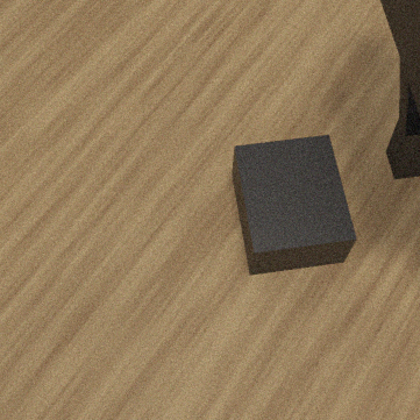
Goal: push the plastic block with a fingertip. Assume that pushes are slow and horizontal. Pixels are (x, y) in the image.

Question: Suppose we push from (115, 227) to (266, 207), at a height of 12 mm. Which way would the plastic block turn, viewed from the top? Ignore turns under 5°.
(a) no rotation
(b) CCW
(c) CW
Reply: a
